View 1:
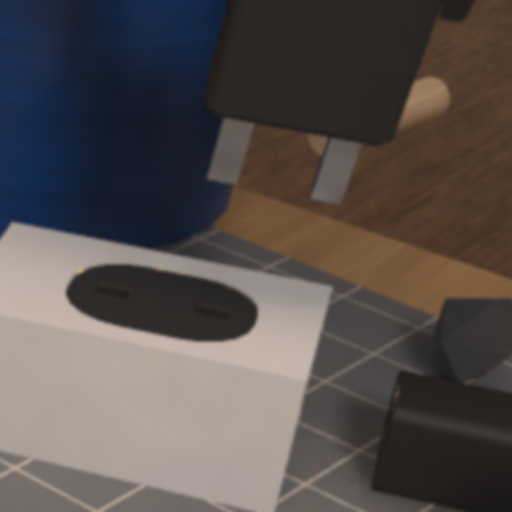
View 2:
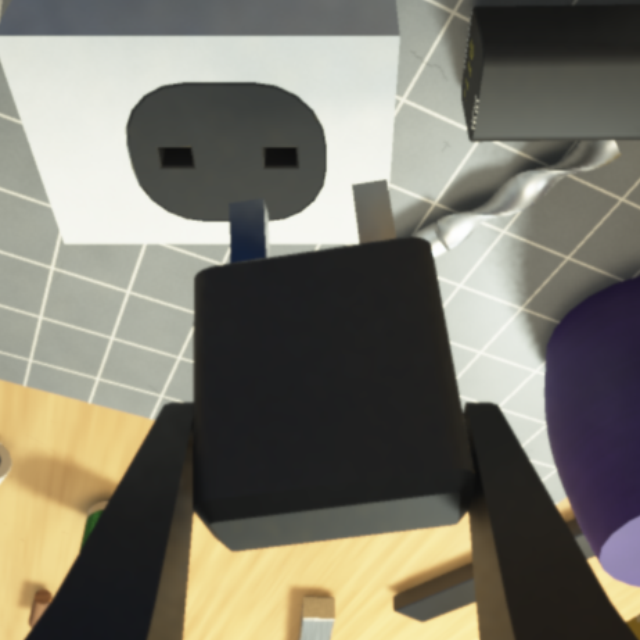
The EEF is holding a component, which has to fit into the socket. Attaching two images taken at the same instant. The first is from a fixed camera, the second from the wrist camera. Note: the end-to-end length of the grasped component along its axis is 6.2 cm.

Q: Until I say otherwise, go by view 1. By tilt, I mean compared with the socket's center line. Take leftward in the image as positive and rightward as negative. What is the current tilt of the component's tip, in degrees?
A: 4°

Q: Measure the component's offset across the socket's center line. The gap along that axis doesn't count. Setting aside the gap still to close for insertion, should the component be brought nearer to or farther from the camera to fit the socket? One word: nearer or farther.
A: nearer

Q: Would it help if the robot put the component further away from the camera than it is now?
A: No

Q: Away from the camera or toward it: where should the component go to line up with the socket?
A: Toward it

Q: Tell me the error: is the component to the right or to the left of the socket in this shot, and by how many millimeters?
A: To the right, 18.4 millimeters

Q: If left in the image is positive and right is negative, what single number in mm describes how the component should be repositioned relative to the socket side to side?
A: +18.4 mm

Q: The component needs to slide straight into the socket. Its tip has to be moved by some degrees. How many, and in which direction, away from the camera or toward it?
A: 9 degrees, toward the camera.

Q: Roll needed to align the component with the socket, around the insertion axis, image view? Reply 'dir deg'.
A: cw 8

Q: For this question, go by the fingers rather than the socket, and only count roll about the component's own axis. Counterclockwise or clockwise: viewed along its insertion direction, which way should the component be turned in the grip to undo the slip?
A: It should be turned clockwise in the grip.

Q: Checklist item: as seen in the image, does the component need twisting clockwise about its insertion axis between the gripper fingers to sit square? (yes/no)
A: Yes

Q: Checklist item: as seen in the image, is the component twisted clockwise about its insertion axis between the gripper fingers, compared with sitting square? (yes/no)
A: No
